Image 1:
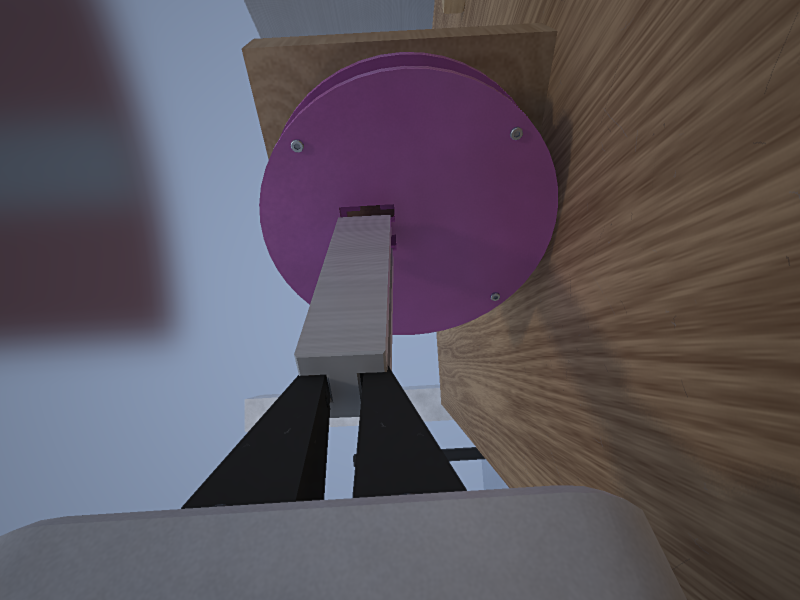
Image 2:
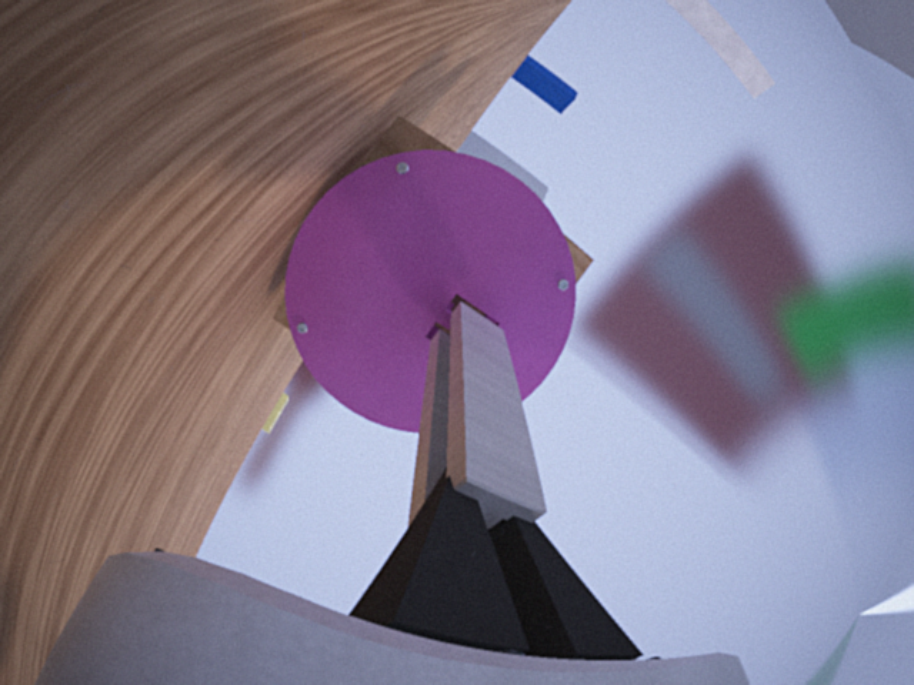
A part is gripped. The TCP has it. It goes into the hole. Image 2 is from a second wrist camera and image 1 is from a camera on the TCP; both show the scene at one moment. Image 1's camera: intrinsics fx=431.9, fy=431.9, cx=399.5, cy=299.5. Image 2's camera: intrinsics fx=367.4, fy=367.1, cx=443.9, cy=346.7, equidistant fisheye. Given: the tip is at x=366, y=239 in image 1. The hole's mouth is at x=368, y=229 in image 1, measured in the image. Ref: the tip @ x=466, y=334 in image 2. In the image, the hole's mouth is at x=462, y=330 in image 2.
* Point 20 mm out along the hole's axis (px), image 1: x=368, y=251
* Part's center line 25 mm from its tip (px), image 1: x=363, y=261
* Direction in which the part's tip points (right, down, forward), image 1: [-0.01, -0.52, 0.85]
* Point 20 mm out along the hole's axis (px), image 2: x=466, y=343
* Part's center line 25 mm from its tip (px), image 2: x=468, y=360
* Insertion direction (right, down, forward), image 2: [-0.04, -0.34, 0.94]
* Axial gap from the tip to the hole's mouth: 8.1 mm
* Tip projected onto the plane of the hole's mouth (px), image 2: x=465, y=330
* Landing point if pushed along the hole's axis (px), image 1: x=367, y=231

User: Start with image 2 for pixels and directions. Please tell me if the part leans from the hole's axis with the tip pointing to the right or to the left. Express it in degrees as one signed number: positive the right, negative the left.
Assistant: 5.7

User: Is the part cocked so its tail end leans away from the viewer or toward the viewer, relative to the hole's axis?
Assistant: Away

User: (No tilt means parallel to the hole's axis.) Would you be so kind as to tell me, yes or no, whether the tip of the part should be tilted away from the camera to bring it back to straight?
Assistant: Yes

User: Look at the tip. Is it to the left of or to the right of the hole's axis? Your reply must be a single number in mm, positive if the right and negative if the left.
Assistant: 1.3

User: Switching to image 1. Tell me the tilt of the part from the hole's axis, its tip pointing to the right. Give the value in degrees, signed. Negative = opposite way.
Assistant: 2.6

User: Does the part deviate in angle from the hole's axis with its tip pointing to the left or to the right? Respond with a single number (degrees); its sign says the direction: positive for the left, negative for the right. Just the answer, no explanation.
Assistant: -2.6
